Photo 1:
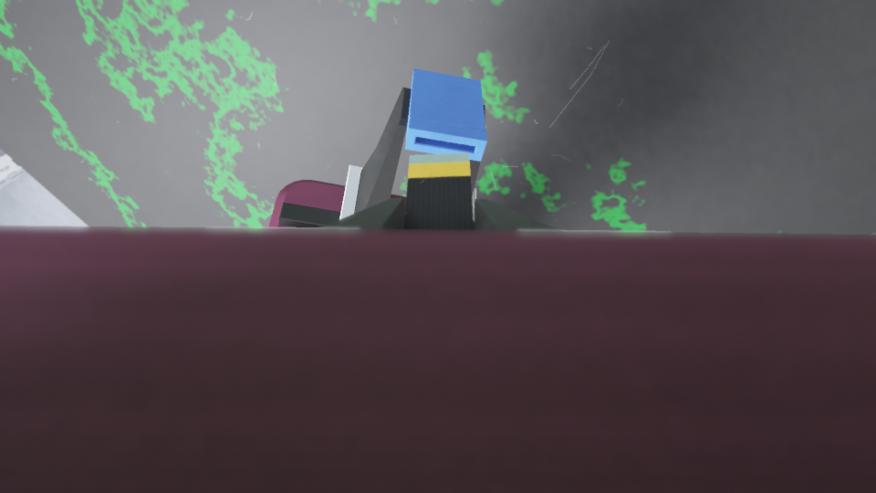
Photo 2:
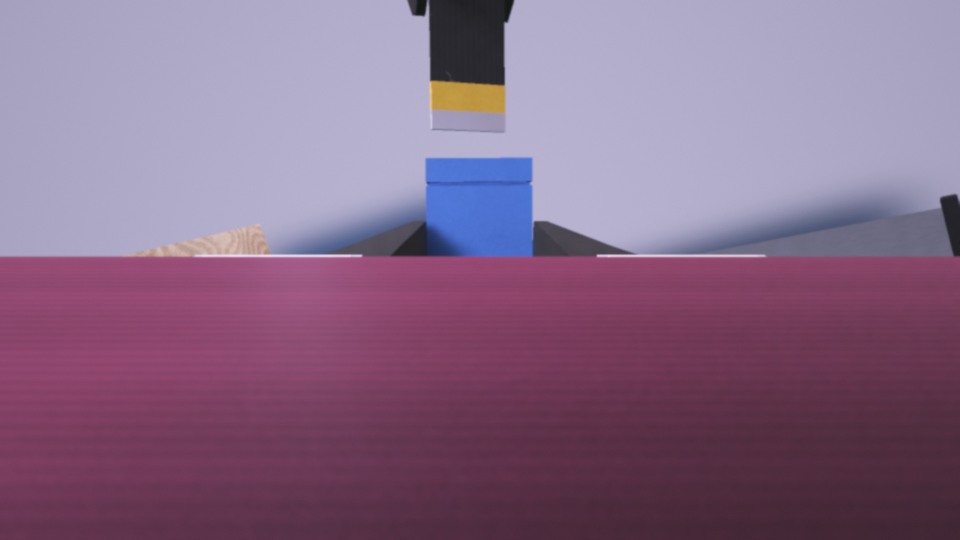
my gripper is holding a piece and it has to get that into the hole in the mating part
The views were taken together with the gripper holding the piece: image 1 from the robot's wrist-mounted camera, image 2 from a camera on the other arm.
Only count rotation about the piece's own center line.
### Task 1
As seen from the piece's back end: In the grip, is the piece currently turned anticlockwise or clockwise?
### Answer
Anticlockwise
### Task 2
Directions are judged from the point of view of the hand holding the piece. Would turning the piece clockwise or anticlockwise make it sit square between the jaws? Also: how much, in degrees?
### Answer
Clockwise, 3.3°
